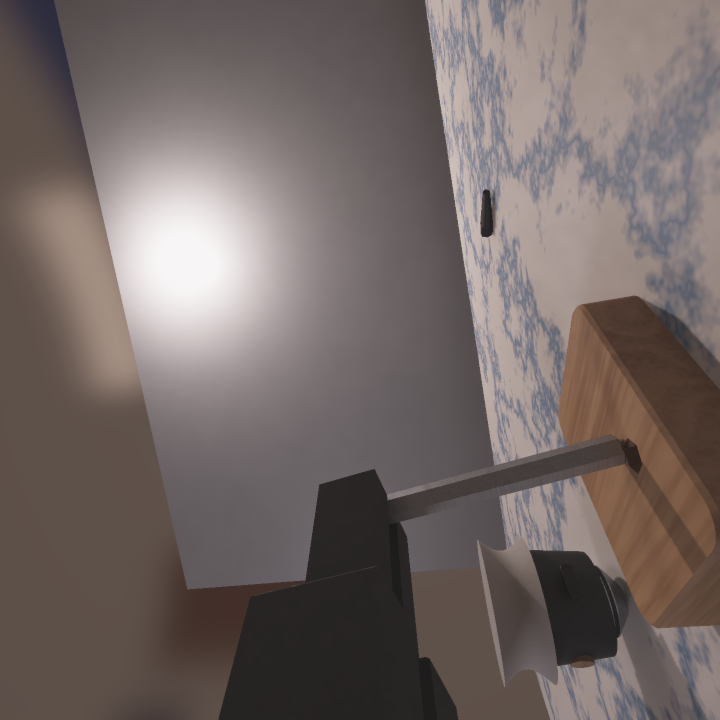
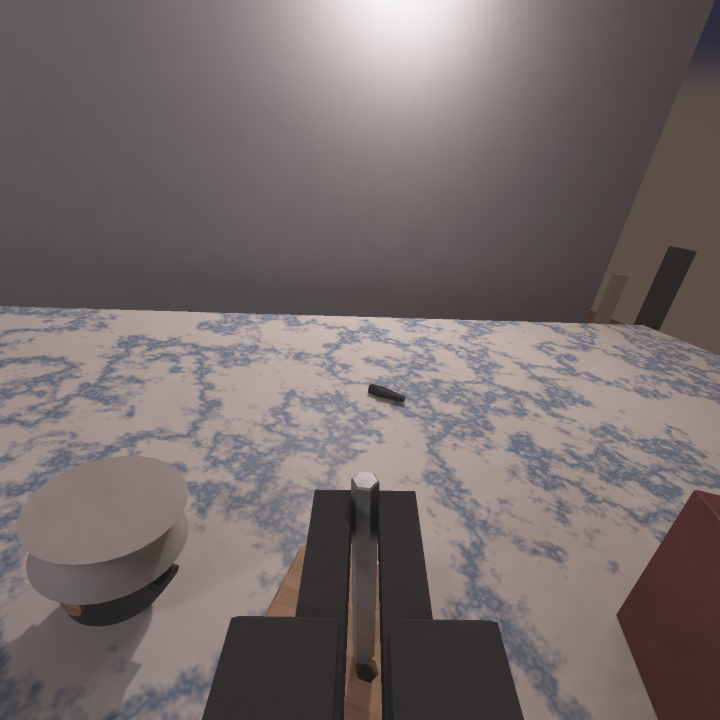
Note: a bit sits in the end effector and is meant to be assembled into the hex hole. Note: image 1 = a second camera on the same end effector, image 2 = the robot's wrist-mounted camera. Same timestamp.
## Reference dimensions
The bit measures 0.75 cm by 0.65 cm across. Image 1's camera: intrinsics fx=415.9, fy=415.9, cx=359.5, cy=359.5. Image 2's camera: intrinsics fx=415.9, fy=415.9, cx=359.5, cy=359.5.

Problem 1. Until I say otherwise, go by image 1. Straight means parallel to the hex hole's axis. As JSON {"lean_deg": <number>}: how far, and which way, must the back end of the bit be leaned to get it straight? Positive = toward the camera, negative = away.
{"lean_deg": 4}
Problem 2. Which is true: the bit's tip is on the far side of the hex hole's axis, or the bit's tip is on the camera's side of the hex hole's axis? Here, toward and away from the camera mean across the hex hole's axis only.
far side
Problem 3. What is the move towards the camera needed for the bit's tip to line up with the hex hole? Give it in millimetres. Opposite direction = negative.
4
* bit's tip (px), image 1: (619, 448)
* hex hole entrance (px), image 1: (632, 455)
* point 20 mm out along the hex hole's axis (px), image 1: (542, 465)
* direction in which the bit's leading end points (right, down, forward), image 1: [0.93, -0.31, -0.18]
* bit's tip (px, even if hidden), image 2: (363, 654)
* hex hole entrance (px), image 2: (366, 669)
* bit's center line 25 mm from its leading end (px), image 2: (363, 609)
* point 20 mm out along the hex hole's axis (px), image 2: (377, 631)
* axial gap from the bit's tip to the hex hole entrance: 1 mm
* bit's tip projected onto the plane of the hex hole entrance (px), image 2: (363, 655)
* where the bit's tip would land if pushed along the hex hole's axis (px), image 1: (623, 447)
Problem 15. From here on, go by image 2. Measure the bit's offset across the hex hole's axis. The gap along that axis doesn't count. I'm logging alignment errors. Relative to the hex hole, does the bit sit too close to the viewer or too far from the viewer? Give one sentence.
It sits too far from the viewer.
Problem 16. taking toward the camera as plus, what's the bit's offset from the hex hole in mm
-4 mm
